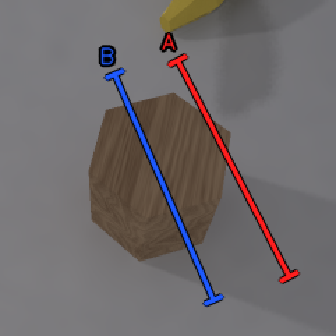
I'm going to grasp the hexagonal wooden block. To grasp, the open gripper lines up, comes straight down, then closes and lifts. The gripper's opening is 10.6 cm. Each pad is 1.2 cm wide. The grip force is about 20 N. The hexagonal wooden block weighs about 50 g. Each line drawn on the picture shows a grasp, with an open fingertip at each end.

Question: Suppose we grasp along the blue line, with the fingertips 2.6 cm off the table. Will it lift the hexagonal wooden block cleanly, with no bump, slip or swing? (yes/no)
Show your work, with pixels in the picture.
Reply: Open fingertips: (114, 74) and (213, 300)
Way in: clear.
The fingers overlap it by 1.7 cm from their tips.
Width at the pads: 4.7 cm
Once gripped, the pads press on it head-on.
Weight: about 50 g
Center of mass: (156, 179), 0.1 cm horizontally from the middle of where it's gripped
The pads can hold that.
Answer: yes
